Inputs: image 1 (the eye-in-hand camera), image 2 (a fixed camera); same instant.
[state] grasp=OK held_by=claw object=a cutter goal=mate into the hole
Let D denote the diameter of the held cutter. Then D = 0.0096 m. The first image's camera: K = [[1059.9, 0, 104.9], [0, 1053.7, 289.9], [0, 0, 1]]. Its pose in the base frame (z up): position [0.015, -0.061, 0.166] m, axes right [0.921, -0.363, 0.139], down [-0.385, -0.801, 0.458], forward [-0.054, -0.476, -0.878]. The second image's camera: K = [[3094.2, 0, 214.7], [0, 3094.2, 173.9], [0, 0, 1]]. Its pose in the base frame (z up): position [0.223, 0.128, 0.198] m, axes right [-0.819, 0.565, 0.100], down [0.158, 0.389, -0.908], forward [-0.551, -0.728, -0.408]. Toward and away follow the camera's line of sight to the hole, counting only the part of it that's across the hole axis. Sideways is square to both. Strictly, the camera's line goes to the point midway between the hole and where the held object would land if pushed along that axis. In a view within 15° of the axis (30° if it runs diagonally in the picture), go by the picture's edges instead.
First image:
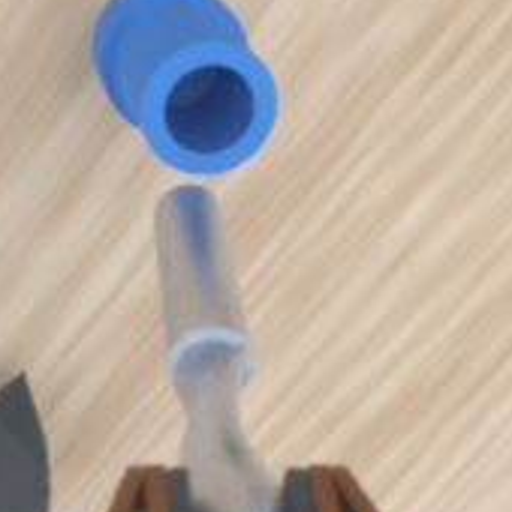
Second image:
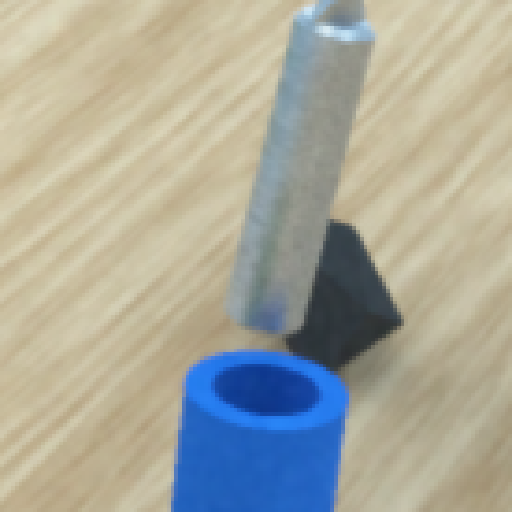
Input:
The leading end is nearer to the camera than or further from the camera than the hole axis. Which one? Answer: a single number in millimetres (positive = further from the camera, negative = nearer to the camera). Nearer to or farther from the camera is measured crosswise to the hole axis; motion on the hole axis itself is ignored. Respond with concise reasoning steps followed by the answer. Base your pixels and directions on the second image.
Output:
The second image: leading end at [260, 322], hole at [266, 389]
The first image: leading end at [187, 213], hole at [209, 110]
Let g be the gap along the axis, d the offset away from the second image's camera, and s the offset to the right in the second image
s ≈ -1.6 mm
In the second image it looks 7.7 mm out along the axis: 0.88 g + 0.47 d = 7.7
In the first image it looks -10.7 mm across the axis (right is positive): -0.81 d - 0.59 s = -10.7
Solving: g = 1.1 mm, d = 14.4 mm
Answer: 14.4

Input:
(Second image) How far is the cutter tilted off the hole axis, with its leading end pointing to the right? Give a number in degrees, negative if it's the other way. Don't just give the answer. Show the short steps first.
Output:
Leading end at [260, 322]
30 mm back along its center line: [320, 84]
If it were straight, that would be at [288, 86]
The difference has a component of 31.6 px to the right
At about 8.83 px/mm, that's 31.6 / 8.83 = 3.6 mm
Its back end leans asin(3.6 / 30) = 7° that way, so its leading end points to the left
Answer: -7

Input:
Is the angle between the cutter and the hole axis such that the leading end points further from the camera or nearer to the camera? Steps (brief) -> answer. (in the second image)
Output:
If it were straight, the cutter would be seen about 63° from end-on
It's seen about 68° from end-on
Its back end leans 68 - 63 = 5° further from the camera, so its leading end points nearer to the camera
Answer: Nearer

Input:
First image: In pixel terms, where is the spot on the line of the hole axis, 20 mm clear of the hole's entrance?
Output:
[248, 162]

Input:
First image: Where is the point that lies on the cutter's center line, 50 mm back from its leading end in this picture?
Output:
[222, 439]

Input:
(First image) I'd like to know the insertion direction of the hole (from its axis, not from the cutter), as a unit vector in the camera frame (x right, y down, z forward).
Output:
[-0.14, -0.46, 0.88]

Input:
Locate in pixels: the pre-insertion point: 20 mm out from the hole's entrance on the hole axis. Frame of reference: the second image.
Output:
[285, 229]

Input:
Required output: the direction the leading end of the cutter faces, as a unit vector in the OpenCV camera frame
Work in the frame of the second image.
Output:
[-0.22, 0.92, 0.33]

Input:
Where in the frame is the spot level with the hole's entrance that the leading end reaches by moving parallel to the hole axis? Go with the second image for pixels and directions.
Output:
[259, 330]

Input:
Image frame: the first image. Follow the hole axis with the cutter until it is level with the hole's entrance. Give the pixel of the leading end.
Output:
[185, 209]
